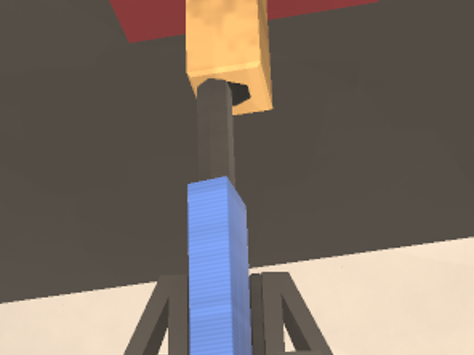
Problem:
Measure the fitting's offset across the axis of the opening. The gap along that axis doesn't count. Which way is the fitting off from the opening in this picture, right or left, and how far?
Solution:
Left, 1.8 mm

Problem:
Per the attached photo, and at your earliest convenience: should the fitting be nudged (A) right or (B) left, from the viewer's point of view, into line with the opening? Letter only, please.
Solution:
A

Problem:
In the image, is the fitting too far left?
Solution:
Yes

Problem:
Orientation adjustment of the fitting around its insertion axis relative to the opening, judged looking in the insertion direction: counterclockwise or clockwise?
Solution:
clockwise

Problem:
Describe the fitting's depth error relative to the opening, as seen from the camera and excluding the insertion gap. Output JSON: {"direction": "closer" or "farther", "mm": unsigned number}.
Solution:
{"direction": "closer", "mm": 1.4}

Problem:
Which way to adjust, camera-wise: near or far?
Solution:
Far.
